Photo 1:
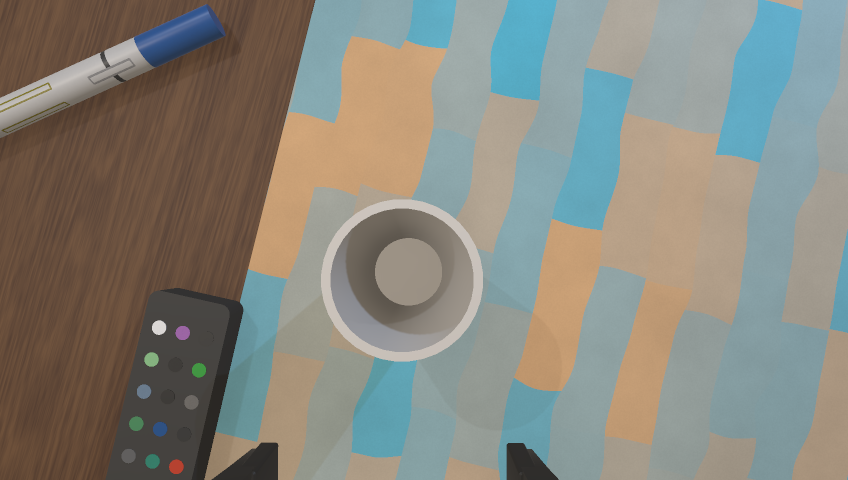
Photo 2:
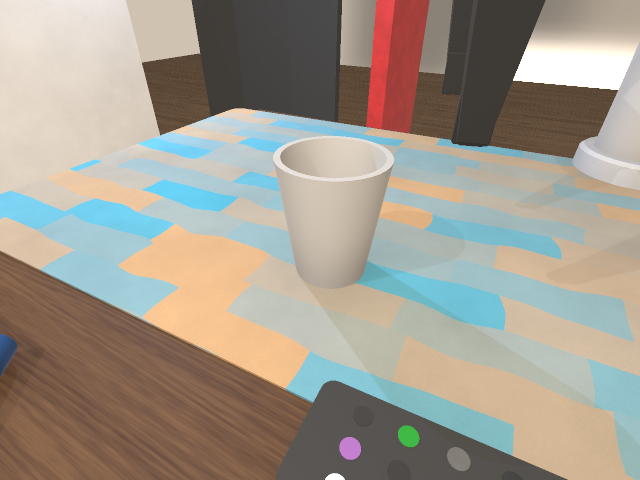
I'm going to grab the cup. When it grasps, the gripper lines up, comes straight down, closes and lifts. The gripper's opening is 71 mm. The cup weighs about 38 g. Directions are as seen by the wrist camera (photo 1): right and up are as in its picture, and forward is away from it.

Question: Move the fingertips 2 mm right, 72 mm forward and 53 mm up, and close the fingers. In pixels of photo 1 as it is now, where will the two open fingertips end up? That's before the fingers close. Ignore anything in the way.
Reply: [333, 274] and [482, 274]

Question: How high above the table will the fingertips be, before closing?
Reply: 24 mm

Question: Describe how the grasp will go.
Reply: It's held firmly, and lifts cleanly.
